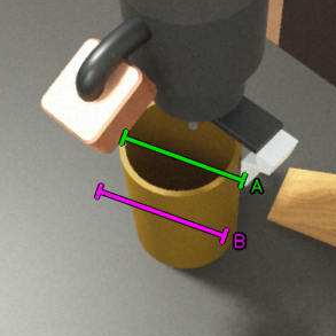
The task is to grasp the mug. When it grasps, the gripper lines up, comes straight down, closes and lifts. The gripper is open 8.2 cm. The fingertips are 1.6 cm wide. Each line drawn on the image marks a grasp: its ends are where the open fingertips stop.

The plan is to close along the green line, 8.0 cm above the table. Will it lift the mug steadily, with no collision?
Yes.
